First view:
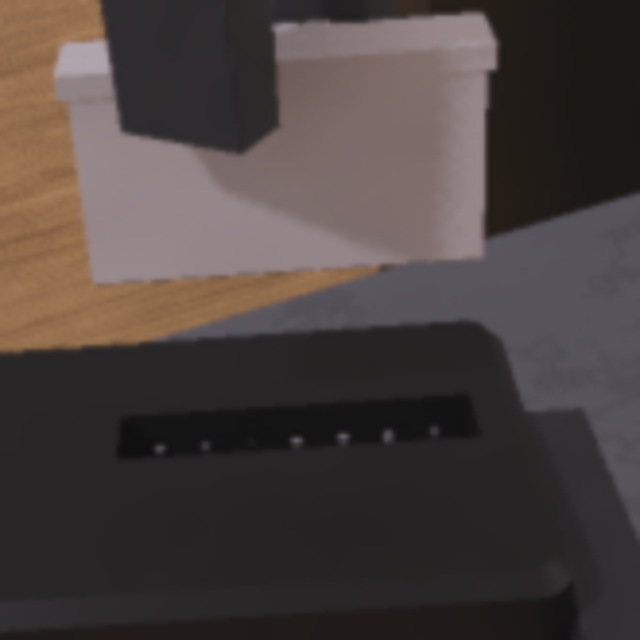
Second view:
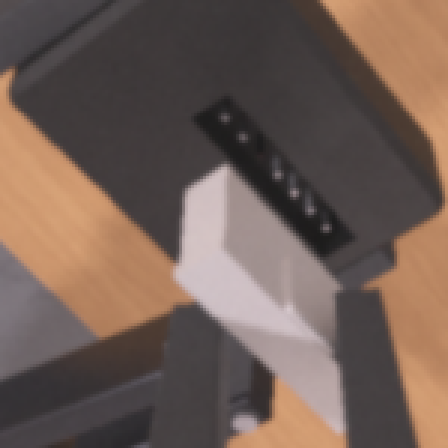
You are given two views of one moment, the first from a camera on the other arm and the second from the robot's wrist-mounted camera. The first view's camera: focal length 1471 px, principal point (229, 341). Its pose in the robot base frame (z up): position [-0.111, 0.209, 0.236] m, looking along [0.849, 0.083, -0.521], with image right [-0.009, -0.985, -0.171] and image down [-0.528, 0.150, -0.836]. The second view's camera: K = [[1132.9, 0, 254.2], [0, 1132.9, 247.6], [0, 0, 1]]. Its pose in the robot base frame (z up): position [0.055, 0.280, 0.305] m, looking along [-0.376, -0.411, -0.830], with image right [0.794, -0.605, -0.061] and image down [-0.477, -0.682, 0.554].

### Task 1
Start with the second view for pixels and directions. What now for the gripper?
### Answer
It's lined up and straight, so push it straight in.
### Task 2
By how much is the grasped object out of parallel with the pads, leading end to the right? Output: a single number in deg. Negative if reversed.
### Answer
0
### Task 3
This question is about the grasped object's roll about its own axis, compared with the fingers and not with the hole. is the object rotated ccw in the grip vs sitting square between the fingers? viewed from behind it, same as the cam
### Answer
yes
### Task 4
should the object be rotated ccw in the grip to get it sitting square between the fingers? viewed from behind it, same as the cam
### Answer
no
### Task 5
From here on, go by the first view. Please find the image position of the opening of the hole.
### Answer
(296, 426)
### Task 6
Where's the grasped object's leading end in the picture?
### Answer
(285, 255)
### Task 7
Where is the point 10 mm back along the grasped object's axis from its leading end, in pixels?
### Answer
(279, 146)
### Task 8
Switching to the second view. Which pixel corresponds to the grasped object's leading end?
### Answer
(280, 254)
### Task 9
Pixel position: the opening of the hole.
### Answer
(277, 181)
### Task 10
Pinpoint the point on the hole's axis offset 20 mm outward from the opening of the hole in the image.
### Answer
(280, 264)
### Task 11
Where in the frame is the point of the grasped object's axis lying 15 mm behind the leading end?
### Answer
(283, 327)
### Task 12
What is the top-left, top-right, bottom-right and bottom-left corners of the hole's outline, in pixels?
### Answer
(190, 118), (228, 93), (358, 238), (321, 259)
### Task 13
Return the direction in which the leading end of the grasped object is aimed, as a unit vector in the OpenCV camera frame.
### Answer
[0.00, -0.62, 0.79]
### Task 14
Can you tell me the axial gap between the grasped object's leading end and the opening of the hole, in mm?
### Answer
17.7 mm
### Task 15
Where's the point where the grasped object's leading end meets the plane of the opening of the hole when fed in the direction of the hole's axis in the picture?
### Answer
(278, 180)
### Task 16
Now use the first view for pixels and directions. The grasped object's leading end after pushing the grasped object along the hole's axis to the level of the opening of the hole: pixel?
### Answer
(295, 425)
